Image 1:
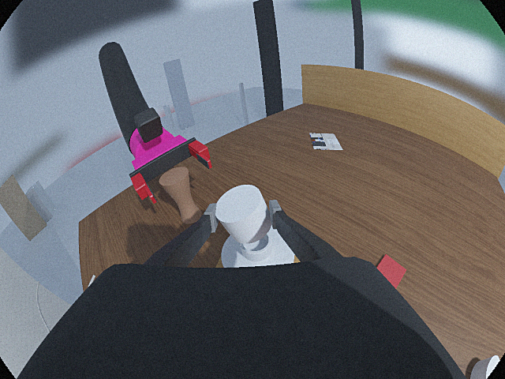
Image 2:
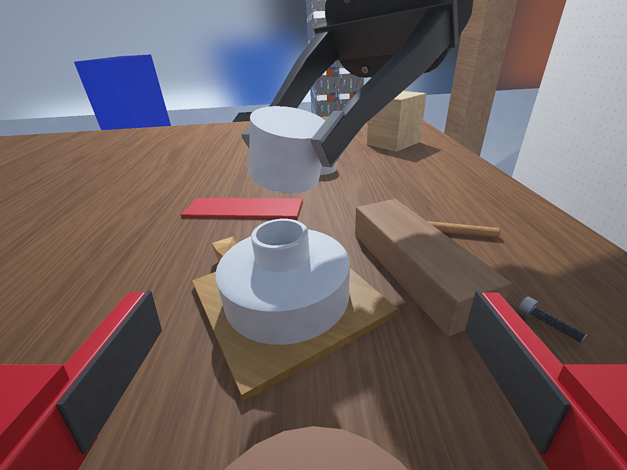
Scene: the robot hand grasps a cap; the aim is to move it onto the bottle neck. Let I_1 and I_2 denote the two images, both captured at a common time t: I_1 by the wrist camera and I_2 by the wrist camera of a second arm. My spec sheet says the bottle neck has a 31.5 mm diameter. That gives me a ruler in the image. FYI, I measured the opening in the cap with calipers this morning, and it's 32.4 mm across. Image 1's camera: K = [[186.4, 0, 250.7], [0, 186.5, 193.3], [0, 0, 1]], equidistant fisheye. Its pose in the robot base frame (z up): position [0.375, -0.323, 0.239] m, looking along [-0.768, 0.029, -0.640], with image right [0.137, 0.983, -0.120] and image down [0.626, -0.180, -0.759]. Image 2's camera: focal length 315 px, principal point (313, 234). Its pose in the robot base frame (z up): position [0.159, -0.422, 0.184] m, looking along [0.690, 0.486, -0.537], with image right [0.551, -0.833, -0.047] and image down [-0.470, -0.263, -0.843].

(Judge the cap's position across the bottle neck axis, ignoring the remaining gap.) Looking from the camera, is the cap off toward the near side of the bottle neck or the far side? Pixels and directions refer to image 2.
Far side

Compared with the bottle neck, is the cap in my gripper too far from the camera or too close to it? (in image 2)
It's too far from the camera.

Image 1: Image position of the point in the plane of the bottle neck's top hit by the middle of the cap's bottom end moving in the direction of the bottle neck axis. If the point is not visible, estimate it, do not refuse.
(255, 246)

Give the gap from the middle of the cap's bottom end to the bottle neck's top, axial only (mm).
32 mm

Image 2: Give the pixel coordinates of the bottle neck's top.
(279, 232)

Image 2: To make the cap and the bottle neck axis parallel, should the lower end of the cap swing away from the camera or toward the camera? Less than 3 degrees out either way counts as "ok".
Toward

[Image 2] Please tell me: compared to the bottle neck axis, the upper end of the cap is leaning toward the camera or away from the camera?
Toward

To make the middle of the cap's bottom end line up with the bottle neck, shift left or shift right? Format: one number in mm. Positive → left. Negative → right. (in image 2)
6

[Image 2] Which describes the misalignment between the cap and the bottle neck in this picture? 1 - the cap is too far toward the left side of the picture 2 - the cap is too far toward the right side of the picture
2

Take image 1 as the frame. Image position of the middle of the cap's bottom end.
(250, 224)

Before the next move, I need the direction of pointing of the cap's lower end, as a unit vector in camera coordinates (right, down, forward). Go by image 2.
[-0.16, 0.75, 0.64]

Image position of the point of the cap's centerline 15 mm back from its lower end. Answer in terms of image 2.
(287, 146)

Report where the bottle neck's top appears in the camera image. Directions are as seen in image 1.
(255, 239)

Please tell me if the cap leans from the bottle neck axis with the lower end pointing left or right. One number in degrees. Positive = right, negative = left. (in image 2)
-11

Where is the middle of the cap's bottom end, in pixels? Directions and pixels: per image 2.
(284, 173)

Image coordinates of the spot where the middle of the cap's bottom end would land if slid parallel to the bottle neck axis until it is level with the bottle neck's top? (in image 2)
(289, 226)

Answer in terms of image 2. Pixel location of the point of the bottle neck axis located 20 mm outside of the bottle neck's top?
(275, 199)
